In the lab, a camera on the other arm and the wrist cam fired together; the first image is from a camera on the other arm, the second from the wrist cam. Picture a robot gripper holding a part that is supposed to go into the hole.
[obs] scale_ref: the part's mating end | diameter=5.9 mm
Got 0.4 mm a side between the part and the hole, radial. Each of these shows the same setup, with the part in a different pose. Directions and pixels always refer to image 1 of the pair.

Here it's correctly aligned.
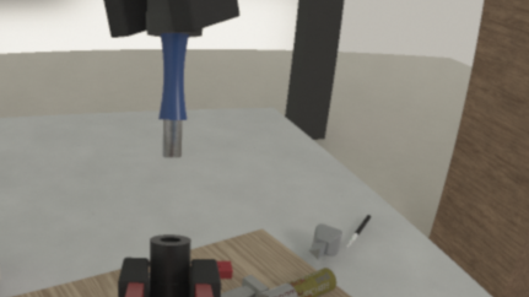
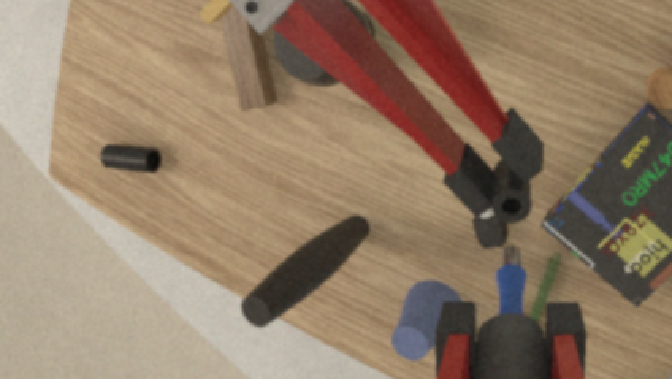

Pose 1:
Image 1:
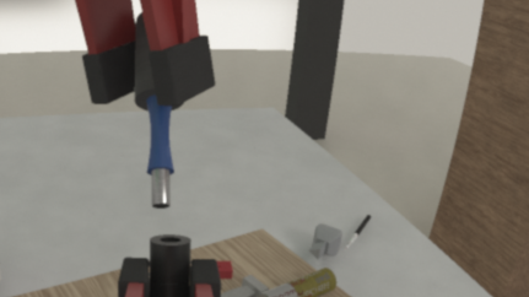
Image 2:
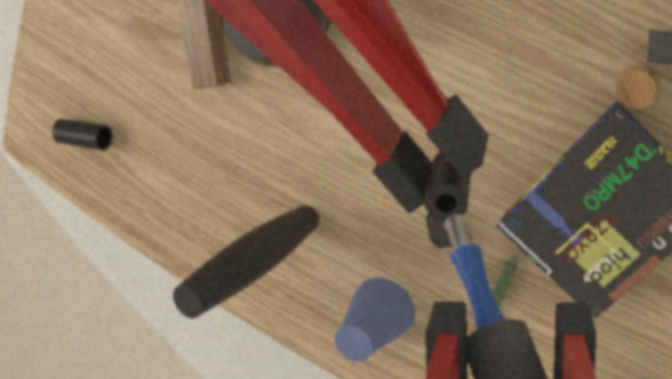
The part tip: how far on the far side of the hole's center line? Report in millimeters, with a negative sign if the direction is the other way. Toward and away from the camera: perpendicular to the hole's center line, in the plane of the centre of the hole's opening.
1.4

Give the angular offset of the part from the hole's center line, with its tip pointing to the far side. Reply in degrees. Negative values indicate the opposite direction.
-29
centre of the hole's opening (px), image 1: (170, 239)
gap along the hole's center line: 10.7 mm

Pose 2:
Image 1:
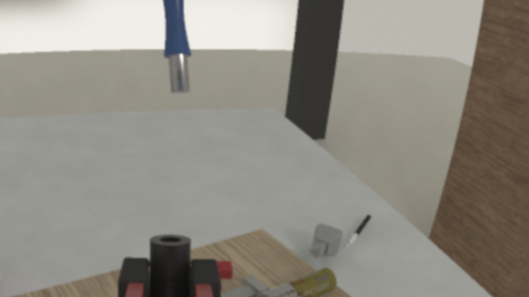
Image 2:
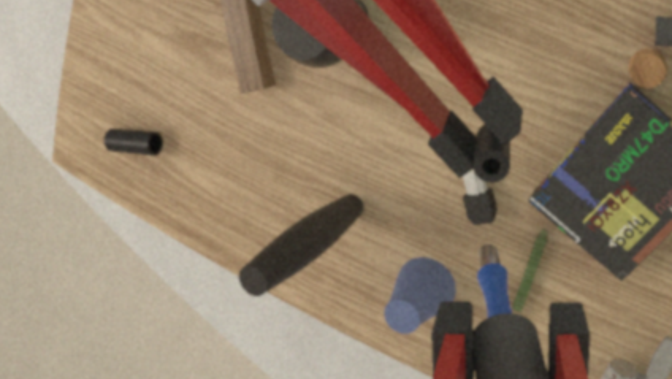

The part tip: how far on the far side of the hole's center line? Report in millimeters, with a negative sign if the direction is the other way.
3.1

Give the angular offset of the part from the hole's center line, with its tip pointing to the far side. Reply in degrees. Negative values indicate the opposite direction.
-6
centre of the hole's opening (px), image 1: (170, 239)
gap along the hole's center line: 46.8 mm
